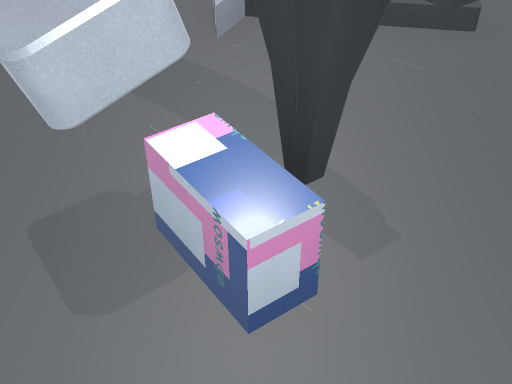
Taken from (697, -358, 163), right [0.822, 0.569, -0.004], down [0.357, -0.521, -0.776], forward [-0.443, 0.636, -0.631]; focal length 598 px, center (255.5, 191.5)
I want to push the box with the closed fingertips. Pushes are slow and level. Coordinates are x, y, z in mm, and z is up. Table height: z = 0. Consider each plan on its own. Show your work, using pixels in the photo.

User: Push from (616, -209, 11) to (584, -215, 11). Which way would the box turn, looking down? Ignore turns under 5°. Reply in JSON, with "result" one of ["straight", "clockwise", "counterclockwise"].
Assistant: Center of mass: (230, 216)
Path: (305, 223) to (229, 200)
Looking along the push, its line passes 19 mm right of the center of mass.
Pushing on the right turns it counterclockwise.
Answer: {"result": "counterclockwise"}

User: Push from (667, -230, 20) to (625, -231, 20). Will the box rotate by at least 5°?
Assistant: Center of mass: (230, 216)
Path: (415, 303) to (297, 249)
The line of the push goes through the center of mass.
That leaves almost no lever to turn it.
Answer: No

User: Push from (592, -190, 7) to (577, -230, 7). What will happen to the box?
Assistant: Center of mass: (230, 216)
Path: (278, 184) to (192, 223)
Looking along the push, its line passes 19 mm right of the center of mass.
Pushing on the right turns it counterclockwise.
Answer: It slides, and turns counterclockwise by about 40° (seen from above).

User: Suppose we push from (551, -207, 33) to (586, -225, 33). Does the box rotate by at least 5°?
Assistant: Center of mass: (230, 216)
Path: (174, 120) to (214, 172)
The line of the push goes through the center of mass.
That leaves almost no lever to turn it.
Answer: No

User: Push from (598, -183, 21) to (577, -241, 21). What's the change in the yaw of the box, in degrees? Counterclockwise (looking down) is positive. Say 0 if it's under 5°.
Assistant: Center of mass: (230, 216)
Path: (302, 154) to (170, 212)
Looking along the push, its line passes 15 mm right of the center of mass.
Pushing on the right turns it counterclockwise.
Answer: 50
